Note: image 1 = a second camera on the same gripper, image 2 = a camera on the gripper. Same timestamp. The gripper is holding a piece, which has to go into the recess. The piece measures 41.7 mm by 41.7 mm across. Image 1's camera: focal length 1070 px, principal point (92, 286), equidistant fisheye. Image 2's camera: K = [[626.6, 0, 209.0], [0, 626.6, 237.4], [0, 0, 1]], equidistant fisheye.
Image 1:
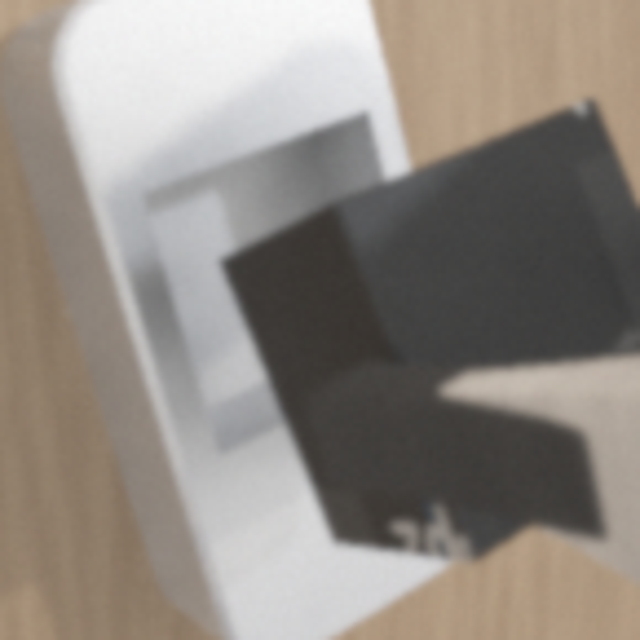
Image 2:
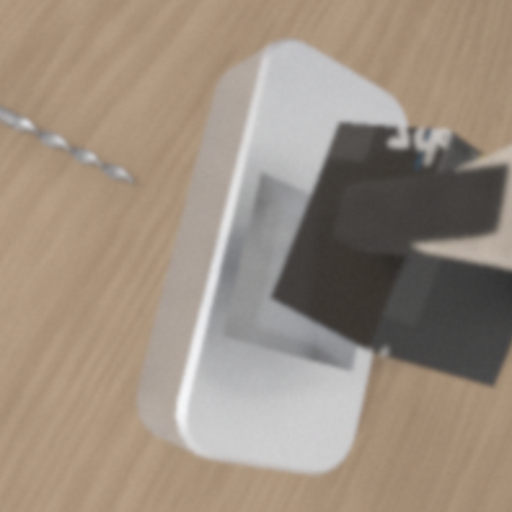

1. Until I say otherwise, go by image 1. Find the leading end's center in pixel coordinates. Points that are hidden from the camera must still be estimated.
(396, 345)
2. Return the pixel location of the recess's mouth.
(297, 278)
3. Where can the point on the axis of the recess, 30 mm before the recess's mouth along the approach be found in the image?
(420, 301)
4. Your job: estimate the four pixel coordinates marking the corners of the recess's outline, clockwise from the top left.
(142, 193), (368, 109), (425, 350), (219, 455)
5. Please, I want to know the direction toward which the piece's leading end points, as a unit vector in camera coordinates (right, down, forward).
[-0.24, 0.15, 0.96]
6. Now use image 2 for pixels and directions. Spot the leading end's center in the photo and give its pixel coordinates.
(369, 238)
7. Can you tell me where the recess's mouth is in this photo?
(309, 276)
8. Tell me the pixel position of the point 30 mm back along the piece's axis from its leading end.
(461, 267)
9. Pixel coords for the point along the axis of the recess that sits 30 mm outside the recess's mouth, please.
(390, 269)
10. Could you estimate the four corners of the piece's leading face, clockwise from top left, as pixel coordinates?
(338, 124), (449, 190), (393, 336), (271, 296)
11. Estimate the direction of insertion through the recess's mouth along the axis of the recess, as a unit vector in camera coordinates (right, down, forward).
[-0.48, 0.09, 0.87]
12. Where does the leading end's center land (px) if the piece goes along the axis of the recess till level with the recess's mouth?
(313, 246)
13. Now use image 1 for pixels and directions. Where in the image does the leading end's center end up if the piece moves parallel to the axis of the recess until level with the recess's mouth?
(312, 324)
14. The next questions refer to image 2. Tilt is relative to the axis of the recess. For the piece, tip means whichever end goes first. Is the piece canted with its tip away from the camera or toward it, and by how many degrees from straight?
Tip away from the camera, 4°
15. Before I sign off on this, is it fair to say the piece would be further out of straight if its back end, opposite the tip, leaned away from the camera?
No
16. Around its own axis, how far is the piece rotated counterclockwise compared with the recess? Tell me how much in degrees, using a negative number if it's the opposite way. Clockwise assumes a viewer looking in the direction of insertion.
0
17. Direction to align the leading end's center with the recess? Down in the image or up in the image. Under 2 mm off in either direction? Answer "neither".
Down
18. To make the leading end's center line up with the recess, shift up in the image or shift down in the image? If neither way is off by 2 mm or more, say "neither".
Down
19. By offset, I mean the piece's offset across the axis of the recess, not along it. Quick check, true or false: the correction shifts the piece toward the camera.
True
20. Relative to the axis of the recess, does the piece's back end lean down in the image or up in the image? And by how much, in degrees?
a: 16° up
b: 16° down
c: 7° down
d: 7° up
b
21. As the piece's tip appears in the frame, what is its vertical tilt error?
Tip tilted up
